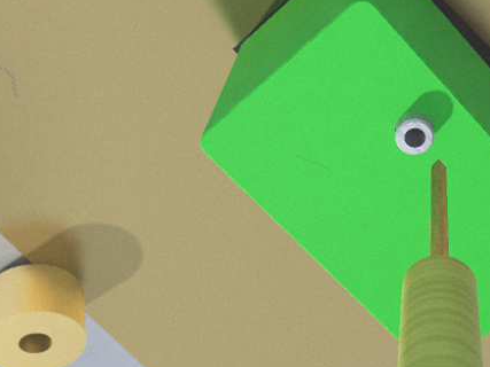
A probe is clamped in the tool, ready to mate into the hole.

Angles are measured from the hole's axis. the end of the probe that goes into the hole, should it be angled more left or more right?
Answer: left
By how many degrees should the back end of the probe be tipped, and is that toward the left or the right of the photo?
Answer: 3°, toward the right.
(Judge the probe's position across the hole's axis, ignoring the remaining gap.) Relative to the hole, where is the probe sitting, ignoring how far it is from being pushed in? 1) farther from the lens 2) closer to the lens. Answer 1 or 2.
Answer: 2
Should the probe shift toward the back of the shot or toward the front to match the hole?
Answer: Toward the back
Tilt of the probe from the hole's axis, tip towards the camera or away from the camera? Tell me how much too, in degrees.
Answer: 1° away
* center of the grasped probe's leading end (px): (438, 160)
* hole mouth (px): (414, 137)
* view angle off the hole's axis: 23°
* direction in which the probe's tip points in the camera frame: [0.12, -0.46, 0.88]
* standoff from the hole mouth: 11.8 mm
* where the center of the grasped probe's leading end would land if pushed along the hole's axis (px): (434, 132)
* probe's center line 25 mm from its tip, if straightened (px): (447, 233)
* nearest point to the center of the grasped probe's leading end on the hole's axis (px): (417, 165)
